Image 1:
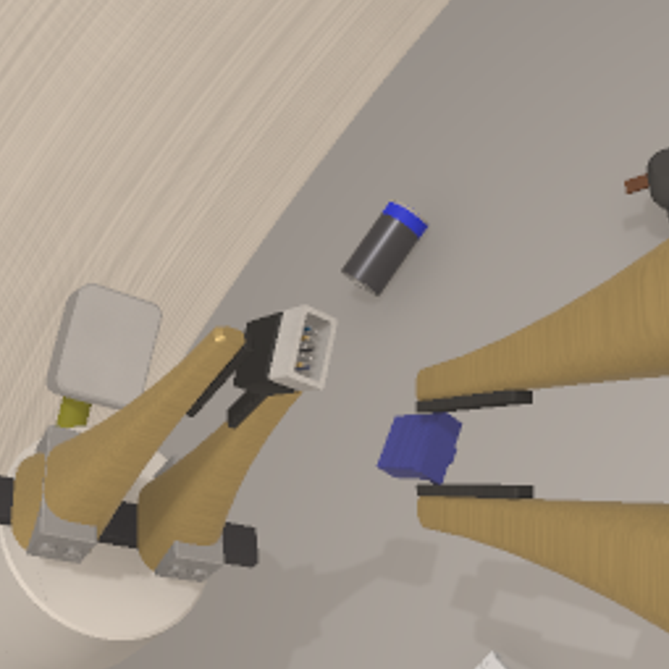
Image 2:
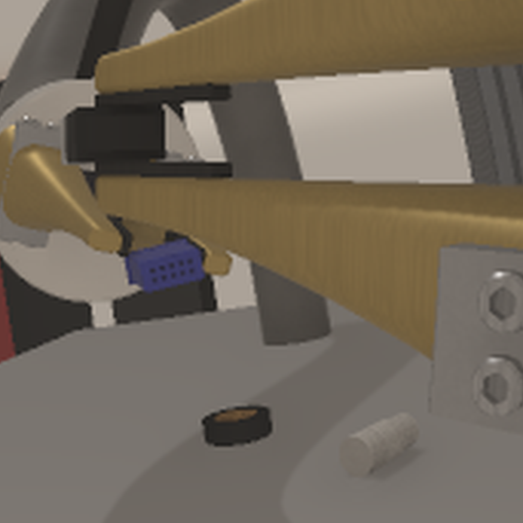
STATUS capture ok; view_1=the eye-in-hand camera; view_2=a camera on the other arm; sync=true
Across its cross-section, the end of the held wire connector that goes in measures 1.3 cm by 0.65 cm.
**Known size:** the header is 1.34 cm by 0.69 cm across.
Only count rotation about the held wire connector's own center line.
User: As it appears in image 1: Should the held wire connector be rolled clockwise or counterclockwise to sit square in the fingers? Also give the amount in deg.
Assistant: Counterclockwise, 25°
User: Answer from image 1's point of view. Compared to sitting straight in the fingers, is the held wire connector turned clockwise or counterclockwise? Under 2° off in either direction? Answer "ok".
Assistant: Clockwise
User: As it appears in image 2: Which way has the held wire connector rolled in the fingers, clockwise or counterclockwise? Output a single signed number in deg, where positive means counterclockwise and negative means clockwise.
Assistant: 25
